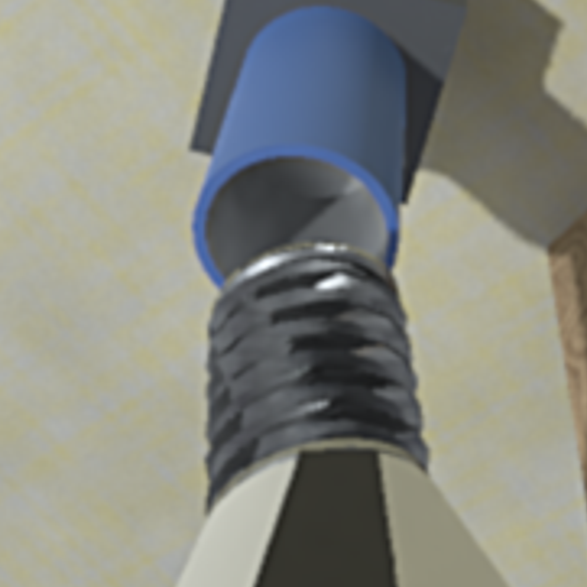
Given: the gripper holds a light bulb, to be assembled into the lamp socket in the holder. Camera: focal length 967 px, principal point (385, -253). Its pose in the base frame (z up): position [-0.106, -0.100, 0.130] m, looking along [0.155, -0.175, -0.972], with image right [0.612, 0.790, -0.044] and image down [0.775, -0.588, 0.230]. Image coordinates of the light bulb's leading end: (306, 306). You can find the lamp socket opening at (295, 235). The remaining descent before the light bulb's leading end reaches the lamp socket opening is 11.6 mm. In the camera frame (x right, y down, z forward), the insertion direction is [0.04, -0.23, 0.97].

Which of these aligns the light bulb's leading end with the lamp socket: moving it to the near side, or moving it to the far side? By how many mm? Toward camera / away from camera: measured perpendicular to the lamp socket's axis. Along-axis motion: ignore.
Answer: far side, 3.1 mm
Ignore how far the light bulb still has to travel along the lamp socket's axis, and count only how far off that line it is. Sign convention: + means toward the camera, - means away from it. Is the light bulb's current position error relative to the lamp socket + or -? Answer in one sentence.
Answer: The error is +.
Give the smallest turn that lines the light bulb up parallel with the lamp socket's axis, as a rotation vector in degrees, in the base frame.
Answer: [2, -15, 0]
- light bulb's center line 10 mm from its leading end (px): (315, 425)
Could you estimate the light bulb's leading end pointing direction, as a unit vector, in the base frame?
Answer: [-0.26, -0.04, -0.97]
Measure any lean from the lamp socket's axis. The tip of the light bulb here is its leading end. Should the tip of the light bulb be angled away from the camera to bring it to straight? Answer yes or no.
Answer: yes
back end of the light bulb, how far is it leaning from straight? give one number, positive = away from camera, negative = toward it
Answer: +8°
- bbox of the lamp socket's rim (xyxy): [204, 155, 386, 312]
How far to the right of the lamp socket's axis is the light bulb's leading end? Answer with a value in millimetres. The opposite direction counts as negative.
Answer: 2.1
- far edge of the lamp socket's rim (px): (282, 311)
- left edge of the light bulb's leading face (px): (216, 308)
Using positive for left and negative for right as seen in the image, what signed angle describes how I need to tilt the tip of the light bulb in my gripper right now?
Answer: -13°
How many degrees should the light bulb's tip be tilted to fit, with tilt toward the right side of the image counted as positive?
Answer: 13°
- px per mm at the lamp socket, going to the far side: 8.6
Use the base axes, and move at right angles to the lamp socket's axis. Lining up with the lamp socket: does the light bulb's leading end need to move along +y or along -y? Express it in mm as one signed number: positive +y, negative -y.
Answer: -3.7
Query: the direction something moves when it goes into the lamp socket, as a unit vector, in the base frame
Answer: [0.00, 0.00, -1.00]
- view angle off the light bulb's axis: 54°
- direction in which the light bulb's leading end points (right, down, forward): [-0.15, -0.40, 0.91]
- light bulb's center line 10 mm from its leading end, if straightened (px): (289, 409)
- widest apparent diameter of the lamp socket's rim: 183 px
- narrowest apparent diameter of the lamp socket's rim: 155 px
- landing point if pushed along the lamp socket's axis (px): (320, 212)
